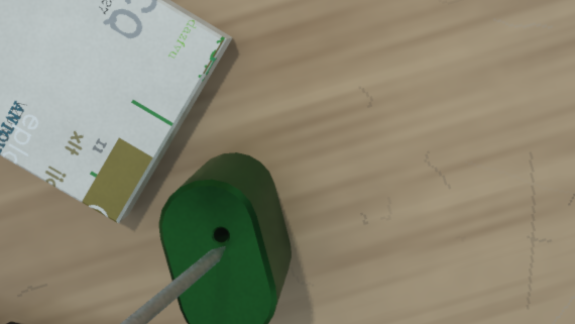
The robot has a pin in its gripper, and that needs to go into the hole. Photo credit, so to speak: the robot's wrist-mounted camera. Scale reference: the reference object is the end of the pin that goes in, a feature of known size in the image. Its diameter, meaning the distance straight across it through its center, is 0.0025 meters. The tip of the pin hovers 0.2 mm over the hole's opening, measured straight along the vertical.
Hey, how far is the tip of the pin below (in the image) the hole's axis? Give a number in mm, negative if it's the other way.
2.1
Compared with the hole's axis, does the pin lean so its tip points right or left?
right
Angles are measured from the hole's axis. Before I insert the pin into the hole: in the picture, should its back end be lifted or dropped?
Lifted
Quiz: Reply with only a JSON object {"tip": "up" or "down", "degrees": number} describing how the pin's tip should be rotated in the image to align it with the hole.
{"tip": "down", "degrees": 3.3}
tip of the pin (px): x=225, y=247
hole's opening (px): x=220, y=235
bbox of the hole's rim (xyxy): [213, 228, 228, 243]
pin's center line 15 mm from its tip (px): x=178, y=286
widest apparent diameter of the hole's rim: 15 px
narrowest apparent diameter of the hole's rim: 15 px
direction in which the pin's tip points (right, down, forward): [0.28, -0.14, 0.95]
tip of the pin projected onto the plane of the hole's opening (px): x=225, y=246
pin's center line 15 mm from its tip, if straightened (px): x=203, y=283
